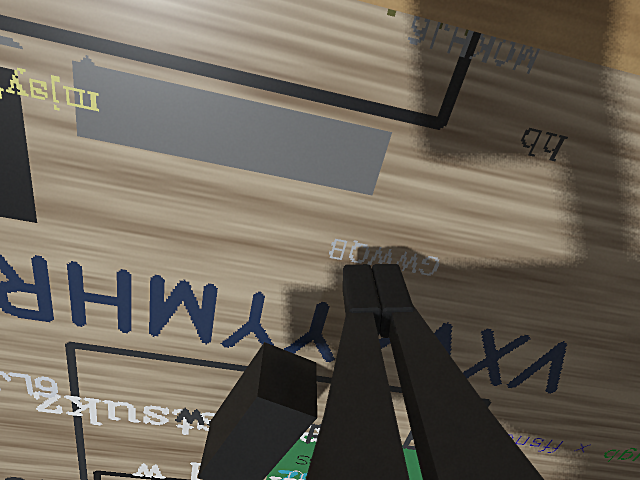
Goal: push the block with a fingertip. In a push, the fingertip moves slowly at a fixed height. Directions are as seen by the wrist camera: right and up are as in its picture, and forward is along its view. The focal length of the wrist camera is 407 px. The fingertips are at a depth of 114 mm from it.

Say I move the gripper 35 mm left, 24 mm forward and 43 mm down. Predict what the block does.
It slides, and turns counterclockwise by about 15° (seen from above).
